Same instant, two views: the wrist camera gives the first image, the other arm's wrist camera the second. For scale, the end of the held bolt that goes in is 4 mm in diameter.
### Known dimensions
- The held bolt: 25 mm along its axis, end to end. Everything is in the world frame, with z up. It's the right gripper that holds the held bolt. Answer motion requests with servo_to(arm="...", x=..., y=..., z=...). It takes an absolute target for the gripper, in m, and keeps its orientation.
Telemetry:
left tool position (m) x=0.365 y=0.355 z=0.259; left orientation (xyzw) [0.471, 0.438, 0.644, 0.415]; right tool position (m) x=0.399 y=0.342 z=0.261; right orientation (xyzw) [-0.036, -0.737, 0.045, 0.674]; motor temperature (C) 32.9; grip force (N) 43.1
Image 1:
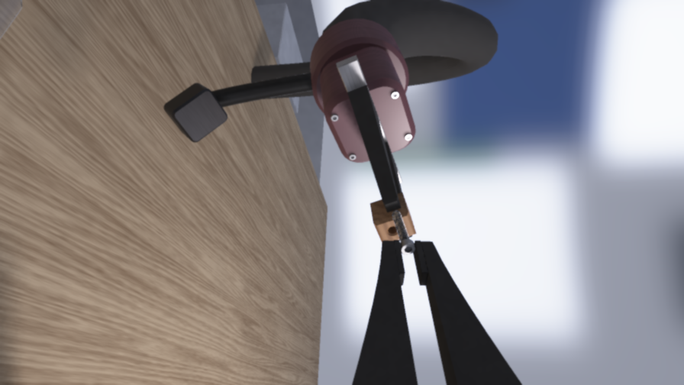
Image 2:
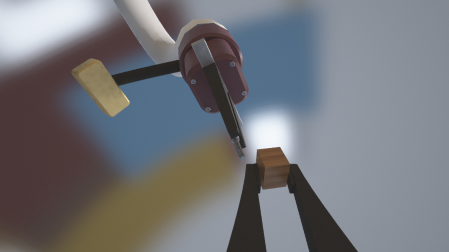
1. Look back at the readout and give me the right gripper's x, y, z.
x=0.399 y=0.342 z=0.261

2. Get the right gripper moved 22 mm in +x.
servo_to(arm="right", x=0.421, y=0.342, z=0.261)

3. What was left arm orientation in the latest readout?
[0.471, 0.438, 0.644, 0.415]
